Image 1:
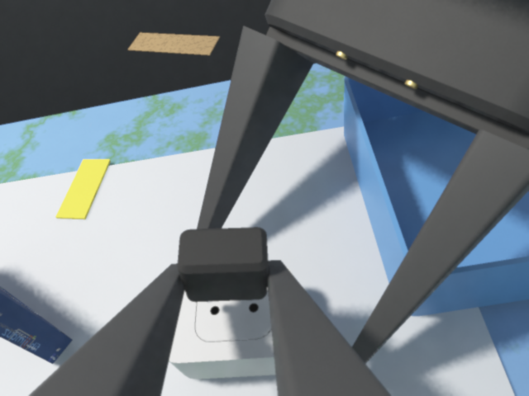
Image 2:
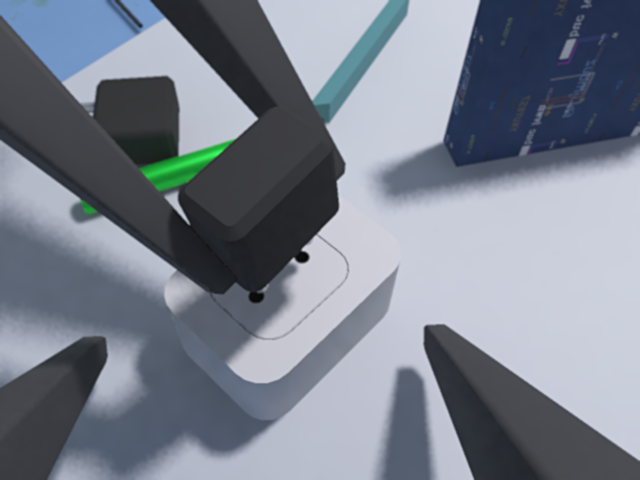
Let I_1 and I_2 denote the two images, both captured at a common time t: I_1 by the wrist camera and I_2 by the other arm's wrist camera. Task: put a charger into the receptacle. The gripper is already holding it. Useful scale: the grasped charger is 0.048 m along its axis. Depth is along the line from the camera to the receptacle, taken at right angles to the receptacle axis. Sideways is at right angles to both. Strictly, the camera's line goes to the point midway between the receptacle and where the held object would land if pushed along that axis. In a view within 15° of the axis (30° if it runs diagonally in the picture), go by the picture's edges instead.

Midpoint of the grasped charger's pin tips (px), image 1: (229, 298)
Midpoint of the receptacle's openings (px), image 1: (234, 309)
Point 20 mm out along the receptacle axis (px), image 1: (225, 292)
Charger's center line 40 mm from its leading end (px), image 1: (224, 257)
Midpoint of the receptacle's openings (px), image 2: (279, 276)
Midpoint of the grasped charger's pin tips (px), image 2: (284, 262)
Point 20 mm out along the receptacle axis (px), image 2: (277, 237)
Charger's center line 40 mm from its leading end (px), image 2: (260, 184)
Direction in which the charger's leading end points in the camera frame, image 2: [0.08, 0.47, 0.88]
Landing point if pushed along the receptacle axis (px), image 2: (284, 279)
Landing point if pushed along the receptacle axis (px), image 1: (233, 305)
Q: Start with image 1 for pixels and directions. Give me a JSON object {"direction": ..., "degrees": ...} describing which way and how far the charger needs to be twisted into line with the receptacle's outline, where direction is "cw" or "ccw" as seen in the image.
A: {"direction": "cw", "degrees": 2}
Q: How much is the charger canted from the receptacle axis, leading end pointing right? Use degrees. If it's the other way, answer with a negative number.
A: -8
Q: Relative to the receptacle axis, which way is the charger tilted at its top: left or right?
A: Right
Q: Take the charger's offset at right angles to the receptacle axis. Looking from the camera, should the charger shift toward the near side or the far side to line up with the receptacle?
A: Near side
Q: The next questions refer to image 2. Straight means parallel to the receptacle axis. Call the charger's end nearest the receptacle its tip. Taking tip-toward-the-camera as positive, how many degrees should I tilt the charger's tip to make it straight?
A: 6 degrees
